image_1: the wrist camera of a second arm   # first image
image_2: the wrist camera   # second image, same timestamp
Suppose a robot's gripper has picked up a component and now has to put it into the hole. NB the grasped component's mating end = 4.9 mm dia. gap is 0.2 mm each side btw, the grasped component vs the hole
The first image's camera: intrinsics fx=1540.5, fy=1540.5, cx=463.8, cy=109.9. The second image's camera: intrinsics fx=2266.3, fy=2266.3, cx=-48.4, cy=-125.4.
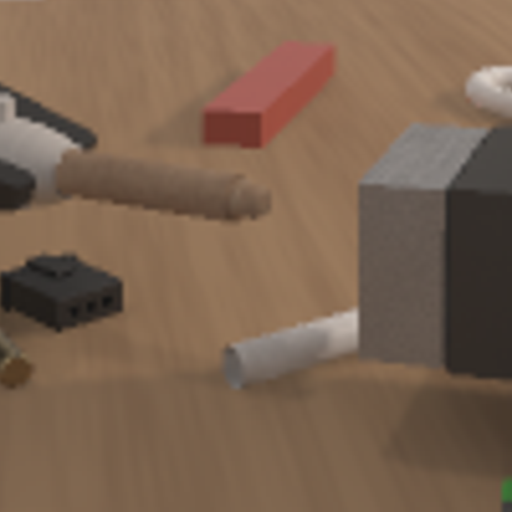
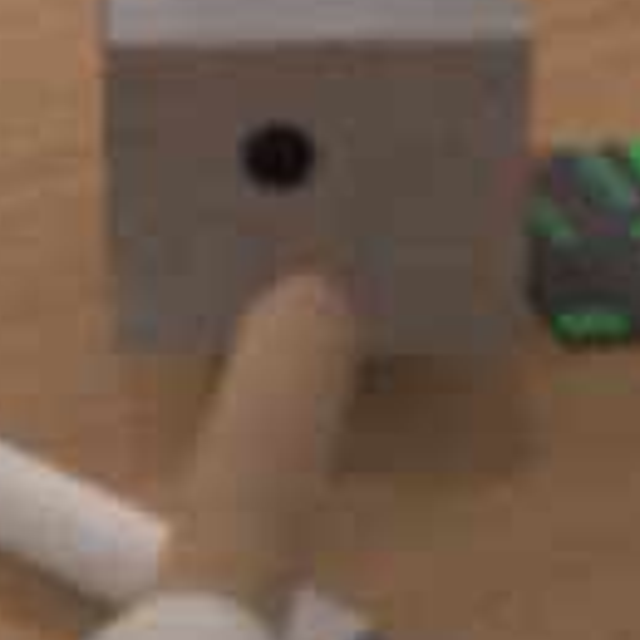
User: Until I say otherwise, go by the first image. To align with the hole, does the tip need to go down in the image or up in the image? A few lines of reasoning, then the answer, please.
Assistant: Tip at (265,203), hole at (391,206)
Gap along the axis ≈ 17.9 mm
Pushed straight in, it lands at (389,214)
Its miss has a component of 7.9 px down in the image
Scale that way ≈ 7.3 px/mm
Offset = 7.9 / 7.3 = 1.1 mm
So: Up

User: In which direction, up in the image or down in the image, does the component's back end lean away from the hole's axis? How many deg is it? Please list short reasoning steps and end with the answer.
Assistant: Tip at (265,203)
30 mm back along its center line: (91,175)
If it were straight, that would be at (65,185)
The difference has a component of 12.2 px up in the image
At about 6.9 px/mm, that's 12.2 / 6.9 = 1.8 mm
Its back end leans asin(1.8 / 30) = 3° that way, so its tip points down in the image
So: Up, 3°

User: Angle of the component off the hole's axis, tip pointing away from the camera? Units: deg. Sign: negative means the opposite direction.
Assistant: -13

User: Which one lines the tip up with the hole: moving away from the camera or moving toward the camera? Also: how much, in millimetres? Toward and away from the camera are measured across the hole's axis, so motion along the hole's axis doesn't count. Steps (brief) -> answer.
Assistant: The first image: tip at (265,203), hole at (391,206)
The second image: tip at (311,300), hole at (278,157)
Let g be the gap along the axis, d the offset away from the first image's camera, and s the offset downward in the first image
s ≈ 1.1 mm
In the first image it looks 17.5 mm out along the axis: 0.97 g - 0.24 d = 17.5
In the second image it looks 0.8 mm across the axis (right is positive): -0.98 d + 0.21 s = 0.8
Solving: g = 17.9 mm, d = -0.6 mm
So: Away, 0.6 mm
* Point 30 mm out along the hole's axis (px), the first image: (185,188)
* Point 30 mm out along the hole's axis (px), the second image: (312,398)
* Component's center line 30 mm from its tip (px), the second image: (217,612)
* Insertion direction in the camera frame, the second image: [0.07, -0.33, 0.94]
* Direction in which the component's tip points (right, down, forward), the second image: [0.30, -0.35, 0.89]
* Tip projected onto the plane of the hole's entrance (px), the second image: (291,168)

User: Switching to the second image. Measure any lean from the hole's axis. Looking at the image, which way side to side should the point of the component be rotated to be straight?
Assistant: Left

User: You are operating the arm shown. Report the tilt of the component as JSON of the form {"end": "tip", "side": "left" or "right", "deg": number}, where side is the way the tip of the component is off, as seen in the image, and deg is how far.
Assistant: {"end": "tip", "side": "right", "deg": 13}
